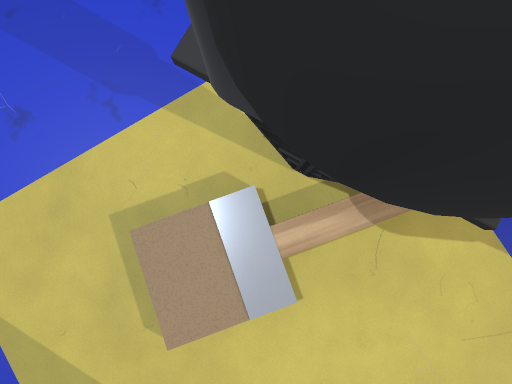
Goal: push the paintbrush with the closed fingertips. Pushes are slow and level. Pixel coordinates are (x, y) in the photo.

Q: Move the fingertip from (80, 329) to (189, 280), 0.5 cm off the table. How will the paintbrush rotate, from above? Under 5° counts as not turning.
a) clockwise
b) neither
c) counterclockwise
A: b
